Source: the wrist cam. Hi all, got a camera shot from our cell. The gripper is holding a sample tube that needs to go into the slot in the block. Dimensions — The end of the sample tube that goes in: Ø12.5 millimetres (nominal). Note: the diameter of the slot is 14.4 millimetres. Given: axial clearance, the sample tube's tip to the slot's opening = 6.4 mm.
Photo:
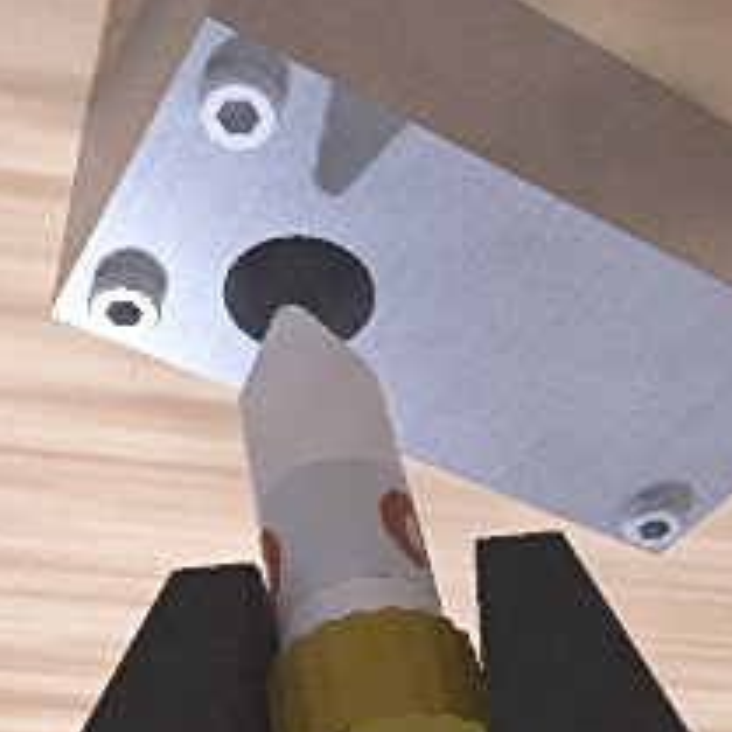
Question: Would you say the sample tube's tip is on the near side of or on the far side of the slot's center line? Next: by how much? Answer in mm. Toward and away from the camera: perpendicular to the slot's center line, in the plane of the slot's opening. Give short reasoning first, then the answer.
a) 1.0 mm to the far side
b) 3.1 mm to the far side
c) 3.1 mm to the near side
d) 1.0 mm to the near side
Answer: Tip at [290, 318], slot at [299, 296]
Gap along the axis ≈ 6.4 mm
Pushed straight in, it lands at [292, 270]
Its miss has a component of 25.6 px to the near side
Scale that way ≈ 8.3 px/mm
Offset = 25.6 / 8.3 = 3.1 mm
Final answer: c
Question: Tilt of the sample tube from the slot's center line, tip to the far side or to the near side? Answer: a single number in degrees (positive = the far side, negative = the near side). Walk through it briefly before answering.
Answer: If it were straight, the sample tube would be seen about 43° from end-on
It's seen about 40° from end-on
Its back end leans 43 - 40 = 3° to the near side, so its tip points to the far side
Final answer: 3
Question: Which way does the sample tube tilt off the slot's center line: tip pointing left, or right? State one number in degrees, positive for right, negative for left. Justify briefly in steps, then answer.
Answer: Tip at [290, 318]
30 mm back along its center line: [346, 567]
If it were straight, that would be at [281, 584]
The difference has a component of 64.5 px right
At about 12.86 px/mm, that's 64.5 / 12.86 = 5.0 mm
Its back end leans asin(5.0 / 30) = 10° that way, so its tip points left
Final answer: -10
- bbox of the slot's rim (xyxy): [223, 235, 375, 352]
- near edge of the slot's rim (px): [301, 235]
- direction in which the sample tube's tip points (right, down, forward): [-0.18, -0.78, 0.60]
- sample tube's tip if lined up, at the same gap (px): [298, 344]
